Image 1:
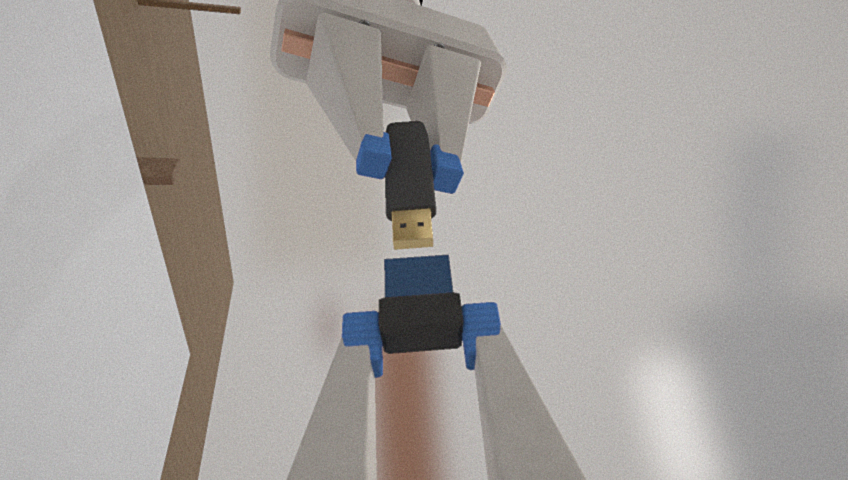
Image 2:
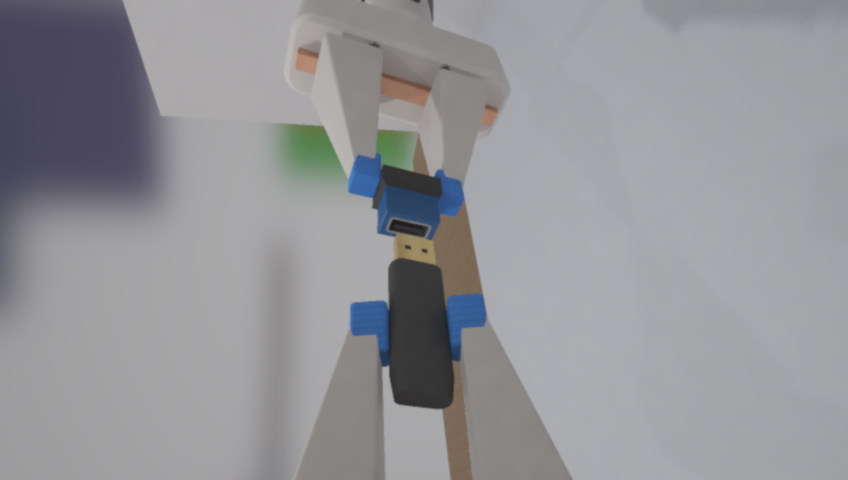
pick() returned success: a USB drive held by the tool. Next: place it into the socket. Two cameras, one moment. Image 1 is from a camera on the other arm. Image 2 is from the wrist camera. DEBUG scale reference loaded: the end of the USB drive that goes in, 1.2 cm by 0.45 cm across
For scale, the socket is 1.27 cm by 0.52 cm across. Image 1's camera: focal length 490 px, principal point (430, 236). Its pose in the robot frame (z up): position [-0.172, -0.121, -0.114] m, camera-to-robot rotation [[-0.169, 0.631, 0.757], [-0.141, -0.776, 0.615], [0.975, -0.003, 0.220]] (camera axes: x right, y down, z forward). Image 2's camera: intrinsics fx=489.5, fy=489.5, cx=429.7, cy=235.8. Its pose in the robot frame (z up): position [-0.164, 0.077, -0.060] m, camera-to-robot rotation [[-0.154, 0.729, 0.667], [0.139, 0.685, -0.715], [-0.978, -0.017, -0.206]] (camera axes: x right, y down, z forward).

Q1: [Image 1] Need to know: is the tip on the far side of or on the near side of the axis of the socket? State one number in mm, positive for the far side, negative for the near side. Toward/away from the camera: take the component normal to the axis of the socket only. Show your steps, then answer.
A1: Image 1: tip at (413, 244), socket at (417, 266)
Image 2: tip at (413, 241), socket at (408, 228)
Let g be the gap along the axis, d the offset away from image 1's camera, and s the offset to the right in image 1
s ≈ -0.7 mm
In image 1 it looks 6.7 mm out along the axis: 0.81 g - 0.58 d = 6.7
In image 2 it looks 4.1 mm out along the axis: 0.67 g + 0.69 d - 0.26 s = 4.1
Solving: g = 7.3 mm, d = -1.4 mm
Answer: -1.4

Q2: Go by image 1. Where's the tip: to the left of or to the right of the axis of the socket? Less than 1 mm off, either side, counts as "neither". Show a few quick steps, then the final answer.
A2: Tip at (413, 244), socket at (417, 266)
Gap along the axis ≈ 7.3 mm
Pushed straight in, it lands at (414, 264)
Its miss has a component of 2.4 px left
Scale that way ≈ 3.46 px/mm
Offset = 2.4 / 3.46 = 0.7 mm
Answer: neither

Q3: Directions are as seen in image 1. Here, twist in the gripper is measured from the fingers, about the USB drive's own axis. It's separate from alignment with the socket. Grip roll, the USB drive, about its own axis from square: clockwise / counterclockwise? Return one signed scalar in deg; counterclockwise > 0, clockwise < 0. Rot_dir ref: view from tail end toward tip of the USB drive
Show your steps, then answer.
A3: Across its tip, its midline runs from (393, 245) to (433, 242)
Square in the fingers, that would run from (394, 241) to (432, 247)
So it's rolled about 22° clockwise
Answer: -22

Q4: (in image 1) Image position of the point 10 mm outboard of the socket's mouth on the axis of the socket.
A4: (415, 240)

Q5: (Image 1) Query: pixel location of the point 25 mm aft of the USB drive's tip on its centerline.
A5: (409, 184)

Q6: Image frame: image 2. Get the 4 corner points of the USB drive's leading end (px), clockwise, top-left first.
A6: (397, 232), (433, 240), (428, 250), (392, 242)

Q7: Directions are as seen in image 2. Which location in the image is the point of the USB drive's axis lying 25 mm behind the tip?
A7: (417, 303)

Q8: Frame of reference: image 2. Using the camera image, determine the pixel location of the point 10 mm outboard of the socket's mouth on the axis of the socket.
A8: (410, 249)

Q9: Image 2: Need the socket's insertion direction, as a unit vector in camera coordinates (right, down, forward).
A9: [-0.07, -0.68, 0.73]

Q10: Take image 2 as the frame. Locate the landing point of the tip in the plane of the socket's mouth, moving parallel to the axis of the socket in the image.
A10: (412, 225)

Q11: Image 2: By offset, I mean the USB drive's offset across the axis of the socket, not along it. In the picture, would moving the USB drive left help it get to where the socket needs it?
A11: Yes

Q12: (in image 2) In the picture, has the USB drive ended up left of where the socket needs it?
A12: No
